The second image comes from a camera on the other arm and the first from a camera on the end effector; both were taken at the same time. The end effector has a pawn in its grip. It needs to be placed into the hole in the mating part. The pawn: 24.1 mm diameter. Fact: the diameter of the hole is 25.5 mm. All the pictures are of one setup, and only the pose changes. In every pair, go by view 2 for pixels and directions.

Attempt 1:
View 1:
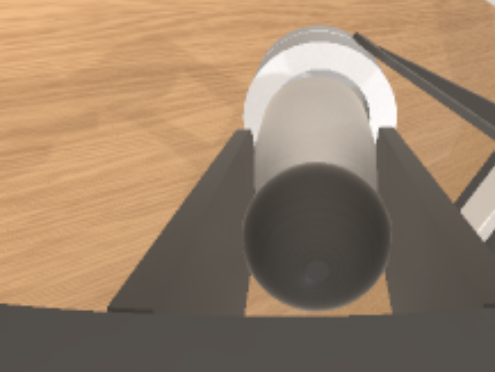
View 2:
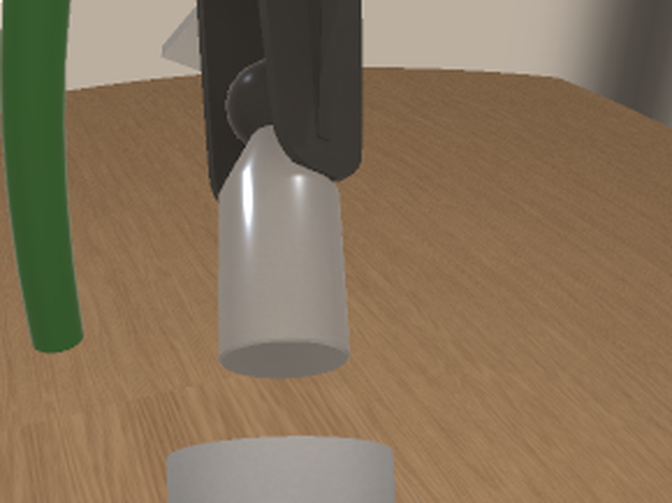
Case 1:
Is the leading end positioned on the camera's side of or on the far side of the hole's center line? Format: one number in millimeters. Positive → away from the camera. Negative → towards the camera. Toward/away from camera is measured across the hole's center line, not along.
2.6

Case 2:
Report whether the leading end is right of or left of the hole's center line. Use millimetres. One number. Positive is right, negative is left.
1.3

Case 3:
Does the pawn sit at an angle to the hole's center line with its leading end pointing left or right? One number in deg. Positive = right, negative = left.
0

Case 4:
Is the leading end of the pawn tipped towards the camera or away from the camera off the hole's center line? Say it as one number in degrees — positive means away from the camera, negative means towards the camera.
0

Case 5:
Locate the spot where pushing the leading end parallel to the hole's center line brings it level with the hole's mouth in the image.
(287, 459)

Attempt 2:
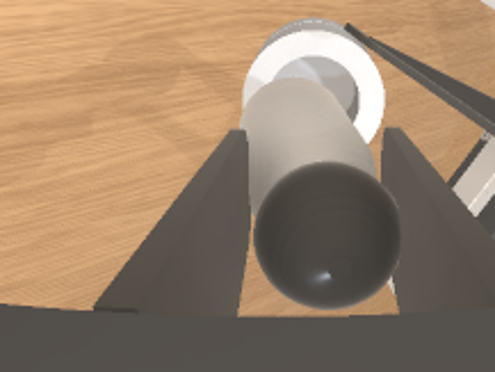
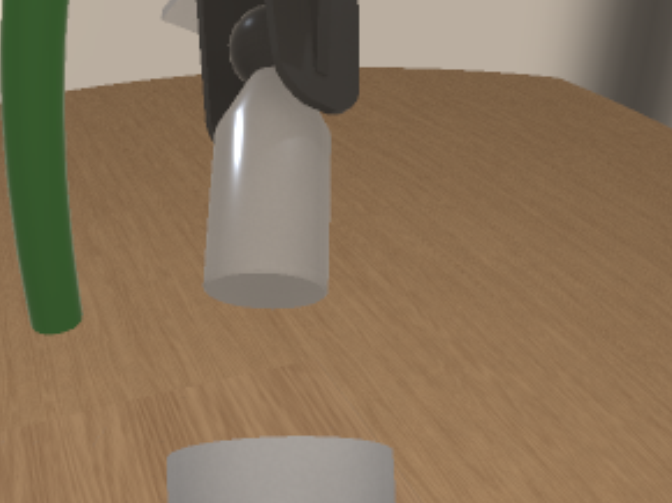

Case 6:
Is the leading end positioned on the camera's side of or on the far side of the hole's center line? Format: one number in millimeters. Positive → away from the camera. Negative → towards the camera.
4.6

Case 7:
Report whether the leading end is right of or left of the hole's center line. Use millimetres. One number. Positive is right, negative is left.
-1.8

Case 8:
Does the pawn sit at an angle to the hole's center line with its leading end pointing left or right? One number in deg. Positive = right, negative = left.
-4

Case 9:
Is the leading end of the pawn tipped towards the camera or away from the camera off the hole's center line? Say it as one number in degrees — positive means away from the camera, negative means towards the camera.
5

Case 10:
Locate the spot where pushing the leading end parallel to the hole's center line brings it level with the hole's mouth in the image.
(269, 461)

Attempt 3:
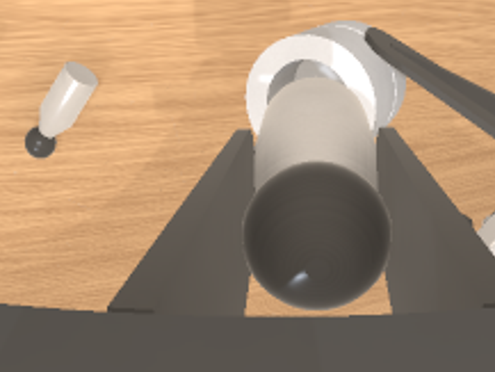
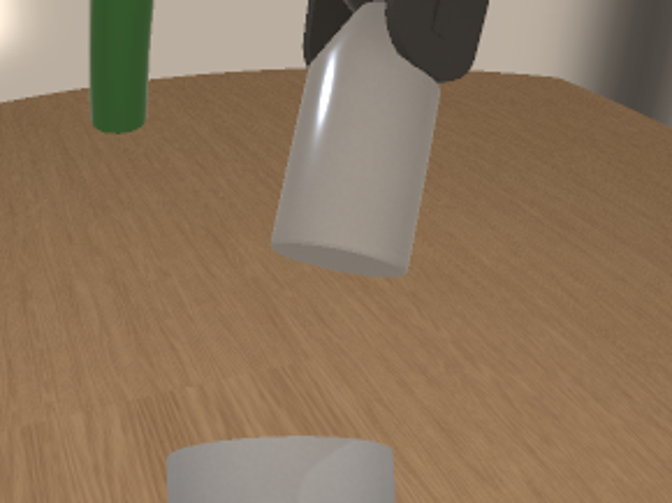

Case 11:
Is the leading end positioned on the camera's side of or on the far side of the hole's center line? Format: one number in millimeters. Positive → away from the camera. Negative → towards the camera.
-9.4

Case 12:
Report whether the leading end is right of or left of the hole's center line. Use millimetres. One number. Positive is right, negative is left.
11.5

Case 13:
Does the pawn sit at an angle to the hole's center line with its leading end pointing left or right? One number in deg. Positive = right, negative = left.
-14

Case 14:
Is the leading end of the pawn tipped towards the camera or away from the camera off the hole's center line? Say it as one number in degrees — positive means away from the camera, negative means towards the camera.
16

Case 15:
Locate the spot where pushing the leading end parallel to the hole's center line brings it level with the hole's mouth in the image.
(348, 445)

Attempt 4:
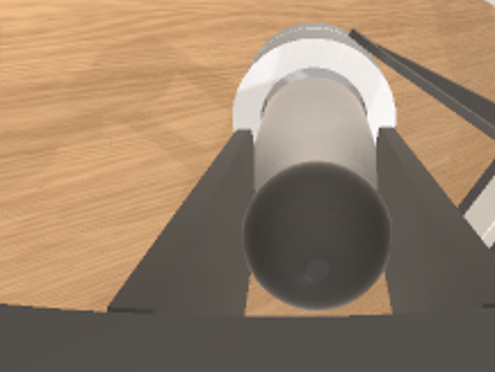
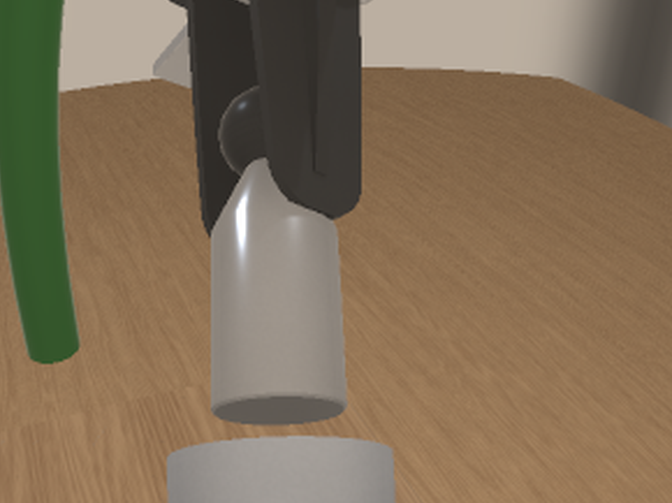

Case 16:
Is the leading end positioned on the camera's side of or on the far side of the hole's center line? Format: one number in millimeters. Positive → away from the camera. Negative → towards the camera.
0.0

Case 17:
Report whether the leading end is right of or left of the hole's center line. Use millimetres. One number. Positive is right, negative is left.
0.1

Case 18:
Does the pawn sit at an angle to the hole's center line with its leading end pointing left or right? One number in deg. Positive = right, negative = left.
0

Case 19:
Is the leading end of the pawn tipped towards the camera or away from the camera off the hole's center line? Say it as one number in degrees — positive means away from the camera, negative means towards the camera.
0

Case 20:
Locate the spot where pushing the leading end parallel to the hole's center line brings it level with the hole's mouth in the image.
(280, 457)

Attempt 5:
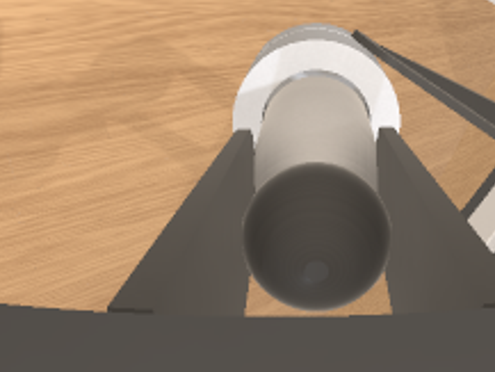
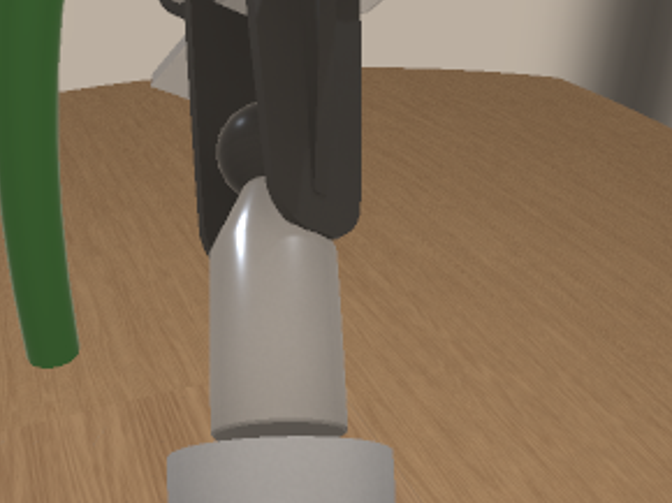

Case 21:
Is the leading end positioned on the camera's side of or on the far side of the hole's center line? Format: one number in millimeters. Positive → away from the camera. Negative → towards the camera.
0.1

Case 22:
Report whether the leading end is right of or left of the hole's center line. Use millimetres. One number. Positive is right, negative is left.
0.0

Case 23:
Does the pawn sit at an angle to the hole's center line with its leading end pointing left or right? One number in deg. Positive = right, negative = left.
0

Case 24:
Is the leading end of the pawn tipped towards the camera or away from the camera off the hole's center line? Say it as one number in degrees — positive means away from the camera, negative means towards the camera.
0

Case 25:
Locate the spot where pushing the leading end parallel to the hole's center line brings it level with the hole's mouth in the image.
(280, 457)

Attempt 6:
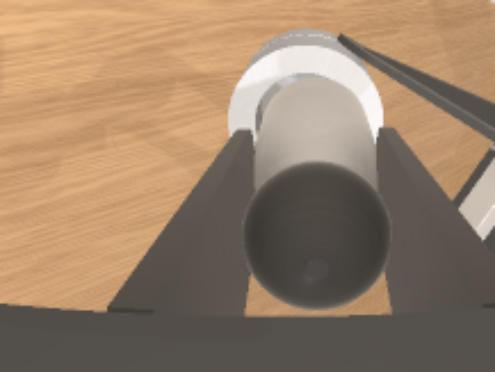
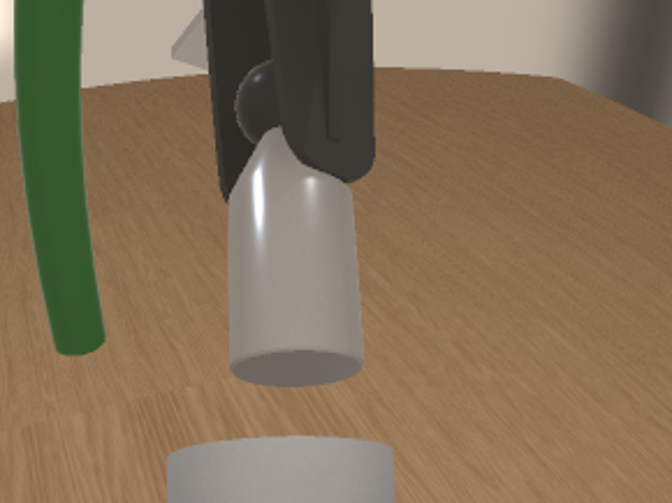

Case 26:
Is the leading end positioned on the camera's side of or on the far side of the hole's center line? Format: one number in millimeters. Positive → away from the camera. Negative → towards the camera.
-0.4

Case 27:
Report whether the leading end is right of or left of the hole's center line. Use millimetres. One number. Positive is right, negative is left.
3.5

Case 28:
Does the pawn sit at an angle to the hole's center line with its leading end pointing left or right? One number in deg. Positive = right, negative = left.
0

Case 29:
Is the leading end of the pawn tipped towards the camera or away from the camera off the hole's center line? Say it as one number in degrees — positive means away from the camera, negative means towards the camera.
0

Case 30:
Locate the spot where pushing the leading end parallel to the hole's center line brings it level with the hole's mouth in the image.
(300, 456)
